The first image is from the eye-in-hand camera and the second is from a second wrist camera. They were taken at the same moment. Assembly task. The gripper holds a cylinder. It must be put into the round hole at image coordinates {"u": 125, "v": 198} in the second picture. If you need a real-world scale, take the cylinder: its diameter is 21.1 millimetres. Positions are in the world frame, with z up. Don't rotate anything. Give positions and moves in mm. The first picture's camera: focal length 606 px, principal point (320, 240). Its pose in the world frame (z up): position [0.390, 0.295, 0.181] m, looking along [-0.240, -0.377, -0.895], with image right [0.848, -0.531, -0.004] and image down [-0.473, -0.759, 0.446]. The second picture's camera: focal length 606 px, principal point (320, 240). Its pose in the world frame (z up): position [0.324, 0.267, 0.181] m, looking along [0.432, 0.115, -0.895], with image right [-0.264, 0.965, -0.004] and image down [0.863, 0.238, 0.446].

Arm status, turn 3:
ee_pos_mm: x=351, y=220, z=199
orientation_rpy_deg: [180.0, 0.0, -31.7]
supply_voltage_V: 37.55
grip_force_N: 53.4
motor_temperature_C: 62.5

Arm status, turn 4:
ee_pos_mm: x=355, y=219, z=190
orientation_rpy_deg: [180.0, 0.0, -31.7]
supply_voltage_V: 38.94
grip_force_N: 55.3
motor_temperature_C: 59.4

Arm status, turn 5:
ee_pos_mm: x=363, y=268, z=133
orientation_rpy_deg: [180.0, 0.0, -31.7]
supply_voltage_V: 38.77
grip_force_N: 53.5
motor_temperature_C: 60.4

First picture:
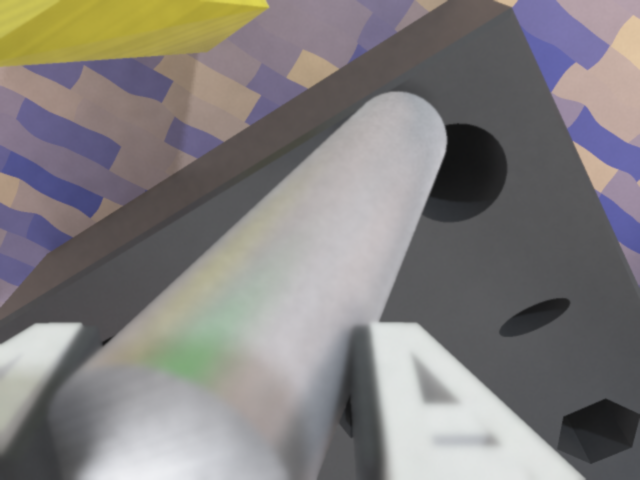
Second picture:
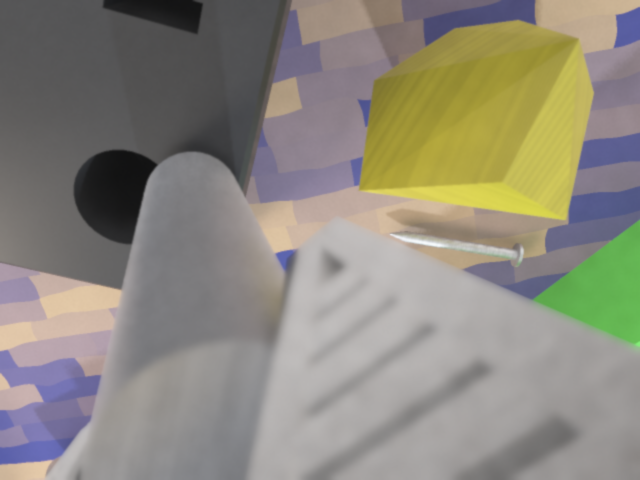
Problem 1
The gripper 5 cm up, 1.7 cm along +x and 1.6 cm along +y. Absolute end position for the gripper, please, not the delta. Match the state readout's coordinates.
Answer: x=380, y=284, z=183
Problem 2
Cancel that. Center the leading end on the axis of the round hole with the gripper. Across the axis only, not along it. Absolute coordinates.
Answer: x=370, y=252, z=133
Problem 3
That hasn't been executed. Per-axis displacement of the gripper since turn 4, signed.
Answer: x=8, y=49, z=-57
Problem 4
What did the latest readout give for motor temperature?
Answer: 60.4 C
